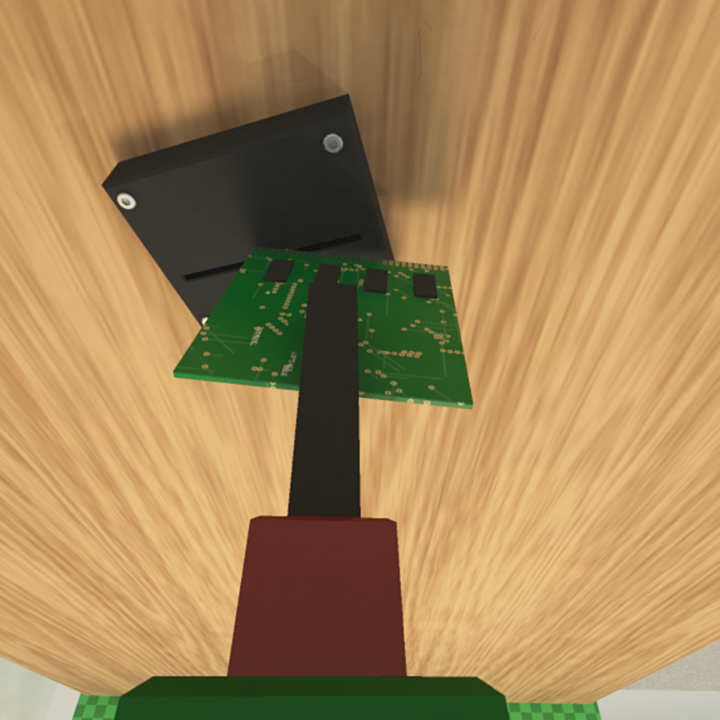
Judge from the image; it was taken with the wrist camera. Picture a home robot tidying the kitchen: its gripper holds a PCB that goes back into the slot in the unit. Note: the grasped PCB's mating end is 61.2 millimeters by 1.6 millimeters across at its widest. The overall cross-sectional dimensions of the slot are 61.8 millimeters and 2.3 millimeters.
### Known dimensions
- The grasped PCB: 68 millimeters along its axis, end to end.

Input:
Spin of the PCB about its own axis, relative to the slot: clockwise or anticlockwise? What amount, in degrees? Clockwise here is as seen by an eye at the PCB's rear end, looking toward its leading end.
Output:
clockwise, 20 degrees
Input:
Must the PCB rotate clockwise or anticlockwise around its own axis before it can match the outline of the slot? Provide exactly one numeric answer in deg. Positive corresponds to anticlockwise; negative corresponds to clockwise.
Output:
20
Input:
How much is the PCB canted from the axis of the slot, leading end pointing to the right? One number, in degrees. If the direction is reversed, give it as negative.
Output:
6
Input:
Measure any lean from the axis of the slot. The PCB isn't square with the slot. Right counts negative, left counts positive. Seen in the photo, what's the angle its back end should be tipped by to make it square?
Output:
-6°
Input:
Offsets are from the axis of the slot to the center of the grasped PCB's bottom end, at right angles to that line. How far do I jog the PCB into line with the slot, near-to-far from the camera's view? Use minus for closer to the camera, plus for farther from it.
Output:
+7 mm
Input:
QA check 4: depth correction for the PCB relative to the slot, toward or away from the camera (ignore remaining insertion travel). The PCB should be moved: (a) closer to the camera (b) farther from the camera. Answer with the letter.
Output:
b
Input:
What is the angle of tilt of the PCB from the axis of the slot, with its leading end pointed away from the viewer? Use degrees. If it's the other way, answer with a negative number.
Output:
12
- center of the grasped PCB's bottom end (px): (351,258)
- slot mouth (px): (269,259)
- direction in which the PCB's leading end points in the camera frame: [0.07, -0.56, 0.82]
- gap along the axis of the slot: 2 mm
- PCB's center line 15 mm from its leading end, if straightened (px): (349,288)
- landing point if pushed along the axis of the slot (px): (351,253)
